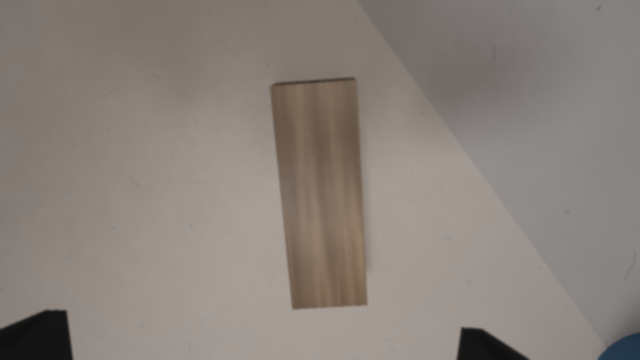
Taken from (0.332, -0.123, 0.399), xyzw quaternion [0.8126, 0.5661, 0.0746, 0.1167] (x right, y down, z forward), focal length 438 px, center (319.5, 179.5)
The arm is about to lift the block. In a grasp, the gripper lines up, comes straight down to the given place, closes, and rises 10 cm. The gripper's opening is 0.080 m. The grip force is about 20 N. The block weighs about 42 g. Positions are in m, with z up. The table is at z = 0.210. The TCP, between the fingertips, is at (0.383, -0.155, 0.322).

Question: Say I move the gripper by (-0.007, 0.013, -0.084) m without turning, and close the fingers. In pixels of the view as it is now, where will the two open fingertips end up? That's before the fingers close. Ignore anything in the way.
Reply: (214, 178) and (421, 188)

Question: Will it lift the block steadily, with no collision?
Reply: No
